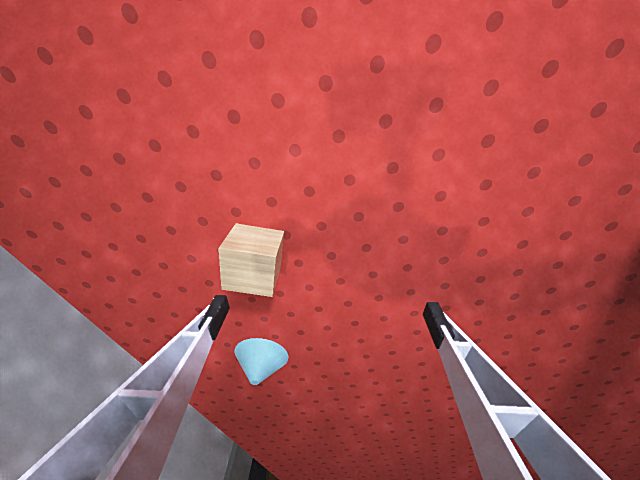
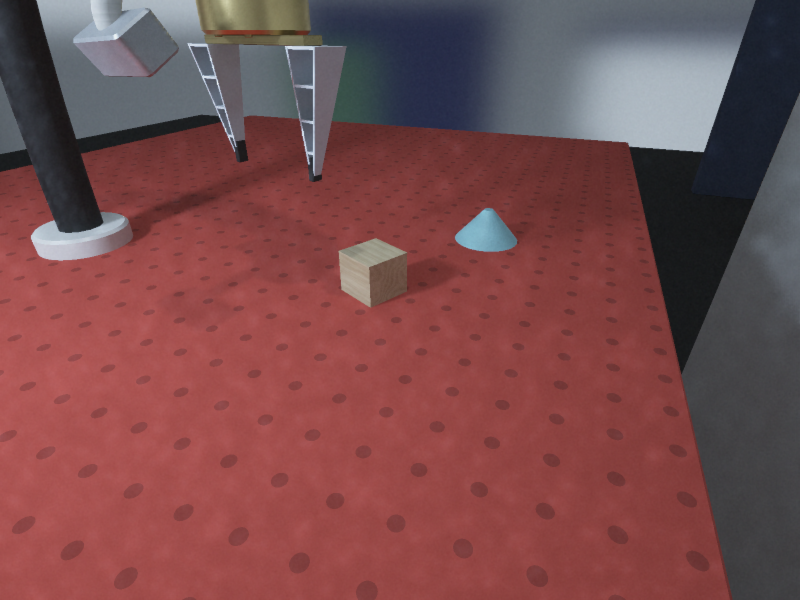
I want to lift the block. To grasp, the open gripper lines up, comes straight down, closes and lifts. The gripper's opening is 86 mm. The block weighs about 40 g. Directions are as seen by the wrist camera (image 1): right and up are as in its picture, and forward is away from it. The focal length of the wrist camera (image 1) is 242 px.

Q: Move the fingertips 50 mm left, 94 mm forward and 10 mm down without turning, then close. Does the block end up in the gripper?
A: Yes.
